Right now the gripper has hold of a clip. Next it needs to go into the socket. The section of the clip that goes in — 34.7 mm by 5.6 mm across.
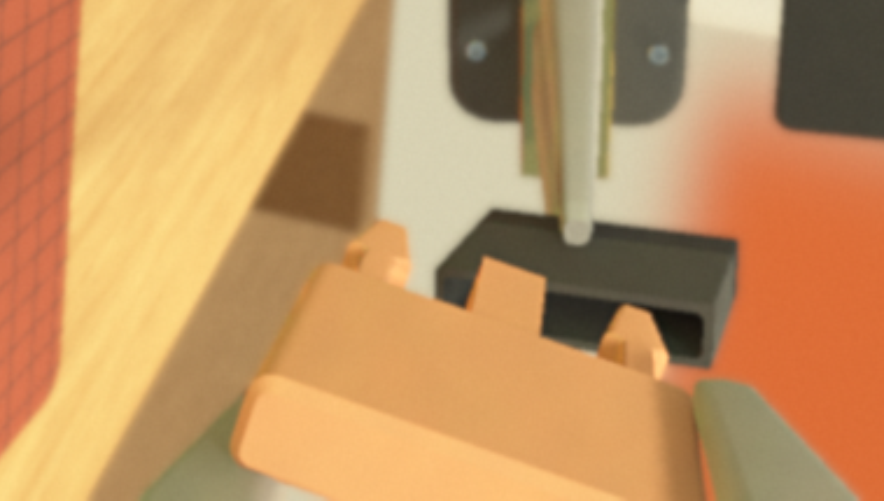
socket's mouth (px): (569, 316)
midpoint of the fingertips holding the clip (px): (503, 393)
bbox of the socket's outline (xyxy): [442, 275, 704, 360]
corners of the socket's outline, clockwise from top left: (442, 275), (704, 313), (702, 360), (442, 320)
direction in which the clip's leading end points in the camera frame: [0.07, -0.16, 0.98]
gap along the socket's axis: 2.98 cm
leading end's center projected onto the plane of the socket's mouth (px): (576, 197)
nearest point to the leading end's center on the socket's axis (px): (499, 430)
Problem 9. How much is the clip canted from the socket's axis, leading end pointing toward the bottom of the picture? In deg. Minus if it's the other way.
-0.3
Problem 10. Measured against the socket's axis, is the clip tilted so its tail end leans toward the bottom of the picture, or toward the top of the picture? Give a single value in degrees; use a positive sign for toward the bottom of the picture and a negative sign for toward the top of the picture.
0.3
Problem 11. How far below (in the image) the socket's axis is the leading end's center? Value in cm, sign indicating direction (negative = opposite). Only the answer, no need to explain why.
-1.65
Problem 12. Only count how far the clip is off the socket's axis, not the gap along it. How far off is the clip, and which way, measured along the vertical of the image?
16.5 mm toward the top
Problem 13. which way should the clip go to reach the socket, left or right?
left
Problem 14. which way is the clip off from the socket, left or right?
right
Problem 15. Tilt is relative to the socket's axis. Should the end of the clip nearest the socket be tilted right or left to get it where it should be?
right
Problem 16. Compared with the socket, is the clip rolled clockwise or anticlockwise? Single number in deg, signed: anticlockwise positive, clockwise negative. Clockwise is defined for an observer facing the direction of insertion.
-18.2
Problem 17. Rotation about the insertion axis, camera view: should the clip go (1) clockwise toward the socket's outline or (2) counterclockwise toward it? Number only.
2
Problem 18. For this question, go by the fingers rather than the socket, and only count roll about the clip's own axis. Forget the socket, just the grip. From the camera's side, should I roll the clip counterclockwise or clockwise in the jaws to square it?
counterclockwise
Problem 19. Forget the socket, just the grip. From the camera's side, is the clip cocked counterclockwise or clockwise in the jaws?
clockwise
